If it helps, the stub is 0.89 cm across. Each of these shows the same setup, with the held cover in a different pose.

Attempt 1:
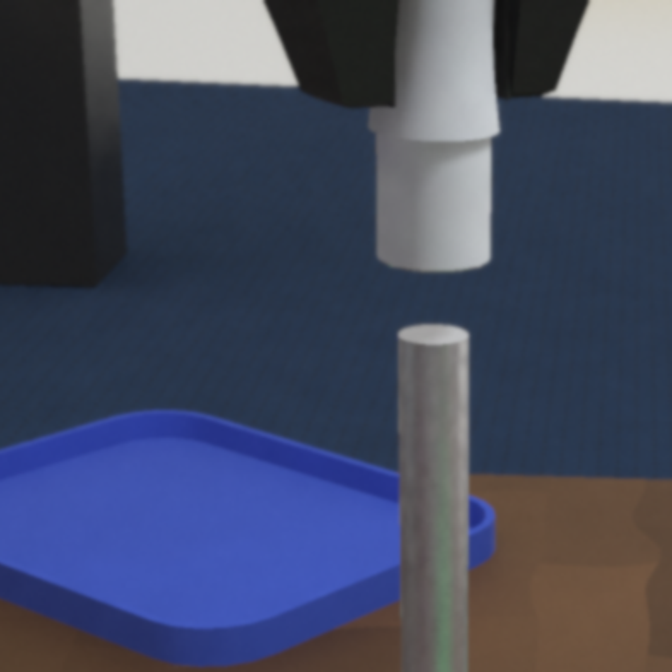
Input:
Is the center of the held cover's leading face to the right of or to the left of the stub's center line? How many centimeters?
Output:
0.01 cm right
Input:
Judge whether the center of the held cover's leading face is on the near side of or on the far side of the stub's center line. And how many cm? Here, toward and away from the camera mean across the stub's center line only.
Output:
0.00 cm
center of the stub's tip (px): [433, 334]
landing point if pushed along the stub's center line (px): [434, 334]

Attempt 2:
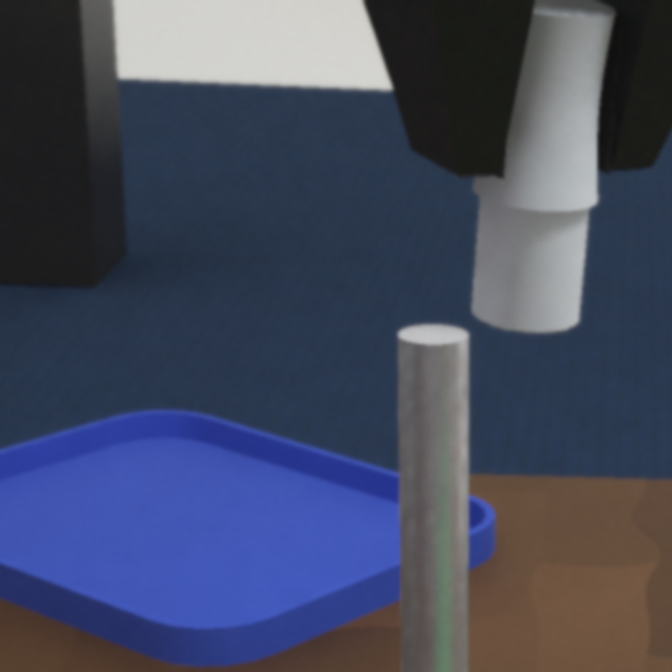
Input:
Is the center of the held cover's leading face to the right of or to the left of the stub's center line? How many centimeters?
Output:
1.17 cm right
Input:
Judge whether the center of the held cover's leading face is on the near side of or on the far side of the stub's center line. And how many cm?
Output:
0.68 cm to the far side
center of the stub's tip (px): [433, 334]
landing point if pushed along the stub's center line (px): [525, 321]

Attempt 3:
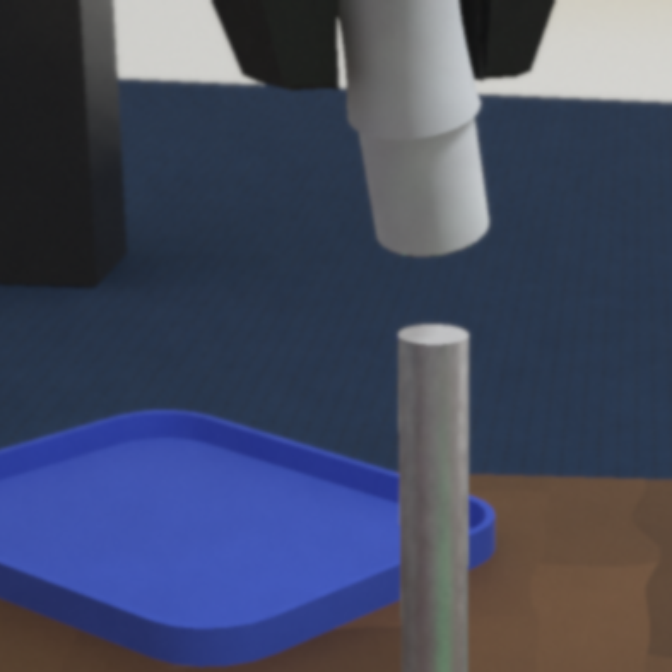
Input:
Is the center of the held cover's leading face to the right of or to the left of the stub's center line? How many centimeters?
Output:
0.00 cm
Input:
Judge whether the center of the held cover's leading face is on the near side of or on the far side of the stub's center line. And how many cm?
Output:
0.02 cm to the near side
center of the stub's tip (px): [433, 334]
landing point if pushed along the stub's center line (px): [433, 334]

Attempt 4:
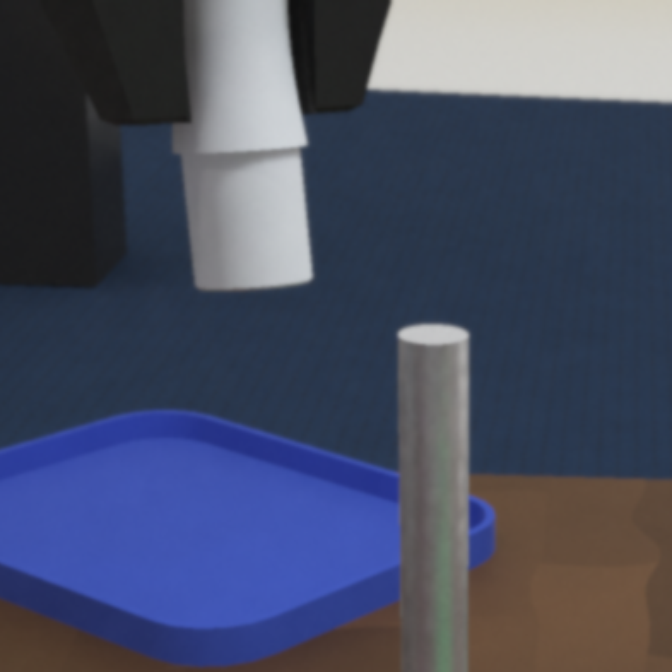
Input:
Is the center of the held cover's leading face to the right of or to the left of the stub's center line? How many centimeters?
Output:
2.18 cm left
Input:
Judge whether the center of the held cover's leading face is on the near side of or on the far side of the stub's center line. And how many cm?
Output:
0.34 cm to the near side
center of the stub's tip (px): [433, 334]
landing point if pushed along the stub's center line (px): [256, 342]

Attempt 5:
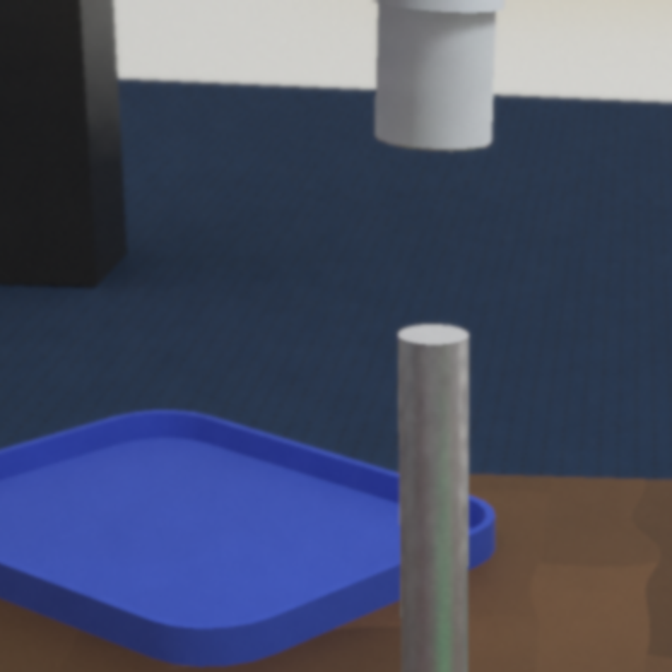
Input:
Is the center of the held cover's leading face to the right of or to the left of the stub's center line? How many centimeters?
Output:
0.01 cm right
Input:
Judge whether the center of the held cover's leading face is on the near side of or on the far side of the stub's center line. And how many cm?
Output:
0.39 cm to the near side
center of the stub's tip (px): [433, 334]
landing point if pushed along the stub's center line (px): [433, 343]

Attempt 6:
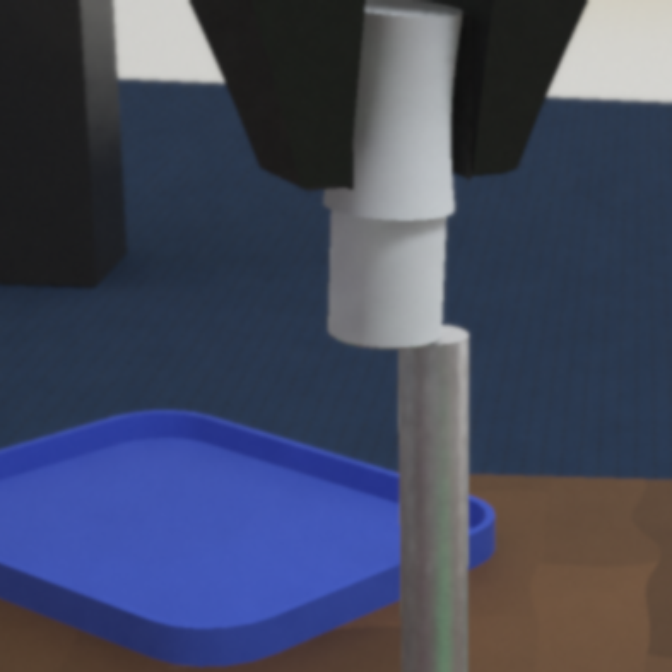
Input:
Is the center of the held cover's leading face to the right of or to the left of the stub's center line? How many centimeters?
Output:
0.60 cm left
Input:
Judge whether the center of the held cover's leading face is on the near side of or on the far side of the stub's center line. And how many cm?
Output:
0.17 cm to the near side
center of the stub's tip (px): [433, 334]
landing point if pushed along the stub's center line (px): [384, 337]

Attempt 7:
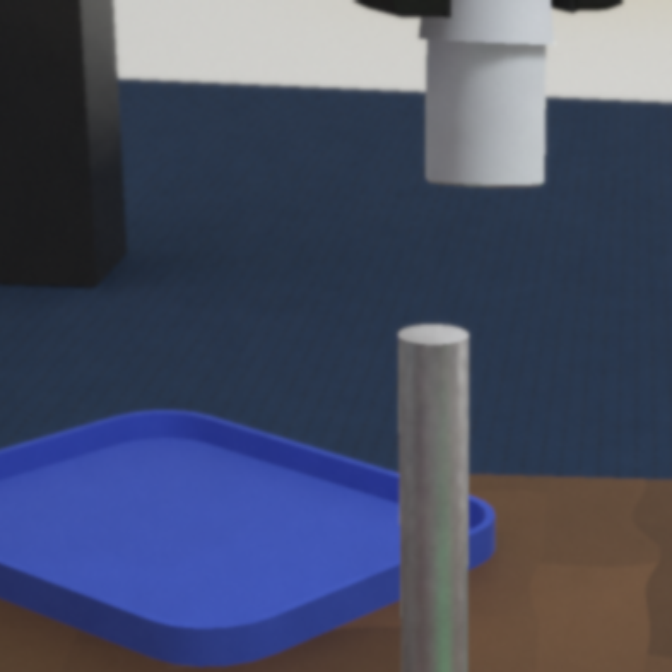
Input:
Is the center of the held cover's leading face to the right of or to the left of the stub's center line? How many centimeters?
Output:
0.62 cm right
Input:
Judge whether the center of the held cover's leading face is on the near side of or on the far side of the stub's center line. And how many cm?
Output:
1.20 cm to the near side
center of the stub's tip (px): [433, 334]
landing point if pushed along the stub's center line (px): [483, 362]

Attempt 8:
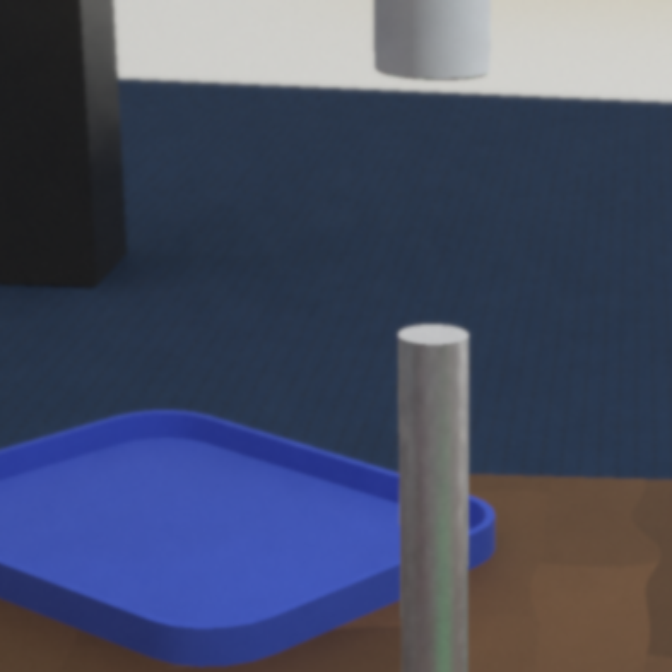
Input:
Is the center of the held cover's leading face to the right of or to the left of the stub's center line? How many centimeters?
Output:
0.00 cm
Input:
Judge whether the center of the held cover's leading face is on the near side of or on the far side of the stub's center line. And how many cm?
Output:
0.00 cm
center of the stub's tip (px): [433, 334]
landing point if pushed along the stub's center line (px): [433, 334]
